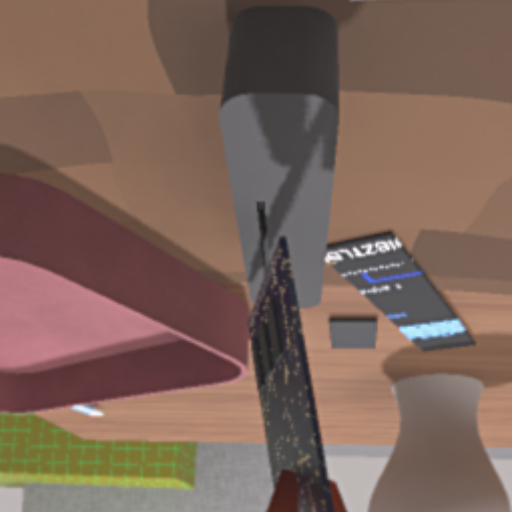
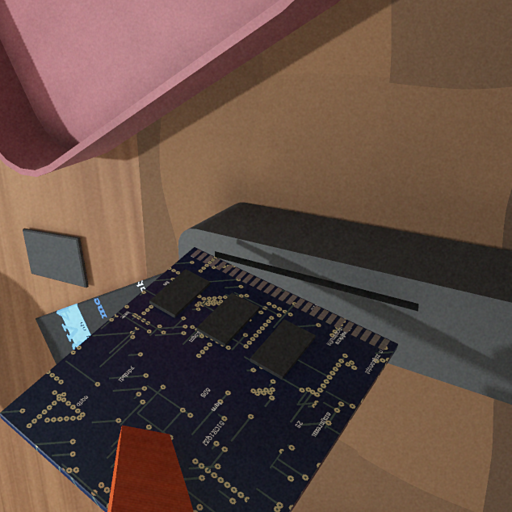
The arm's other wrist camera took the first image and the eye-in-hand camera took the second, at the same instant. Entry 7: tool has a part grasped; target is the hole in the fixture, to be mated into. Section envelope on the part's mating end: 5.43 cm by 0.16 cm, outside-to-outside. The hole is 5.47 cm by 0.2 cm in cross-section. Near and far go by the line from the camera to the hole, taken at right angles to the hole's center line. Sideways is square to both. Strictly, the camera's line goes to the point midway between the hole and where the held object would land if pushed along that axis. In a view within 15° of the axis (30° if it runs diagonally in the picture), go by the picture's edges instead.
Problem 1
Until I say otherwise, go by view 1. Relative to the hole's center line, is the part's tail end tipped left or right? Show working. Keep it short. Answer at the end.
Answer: Leading end at (263, 284)
50 mm back along its center line: (293, 463)
If it were straight, that would be at (256, 465)
The difference has a component of 36.6 px right
At about 3.9 px/mm, that's 36.6 / 3.9 = 9.4 mm
Its tail end leans asin(9.4 / 50) = 11° that way, so its leading end points left
So: right

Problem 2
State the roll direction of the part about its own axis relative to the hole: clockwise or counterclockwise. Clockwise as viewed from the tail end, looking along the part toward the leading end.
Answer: clockwise

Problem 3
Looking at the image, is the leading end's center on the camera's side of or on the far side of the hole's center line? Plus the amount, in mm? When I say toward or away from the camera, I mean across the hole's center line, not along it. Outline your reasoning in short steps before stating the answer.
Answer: View 1: leading end at (263, 284), hole at (265, 253)
View 2: leading end at (285, 291), hole at (304, 277)
Let g be the gap along the axis, d the offset away from view 1's camera, and s the offset to the right in view 1
s ≈ 0.0 mm
In view 1 it looks 8.6 mm out along the axis: 0.89 g + 0.46 d = 8.6
In view 2 it looks -0.1 mm across the axis (down is positive): -0.79 d + 0.62 s = -0.1
Solving: g = 9.6 mm, d = 0.1 mm
So: far side, 0.1 mm

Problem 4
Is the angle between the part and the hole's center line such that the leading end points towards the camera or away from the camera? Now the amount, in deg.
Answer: 0°
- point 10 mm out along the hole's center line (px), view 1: (263, 285)
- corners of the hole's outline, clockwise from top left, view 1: (256, 202), (264, 202), (272, 291), (266, 291)
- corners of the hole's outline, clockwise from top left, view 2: (215, 251), (416, 303), (416, 310), (216, 257)
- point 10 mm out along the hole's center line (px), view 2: (284, 292)
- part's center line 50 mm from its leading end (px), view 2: (159, 429)
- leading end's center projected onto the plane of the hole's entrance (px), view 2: (303, 277)
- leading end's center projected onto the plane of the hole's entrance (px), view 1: (265, 253)
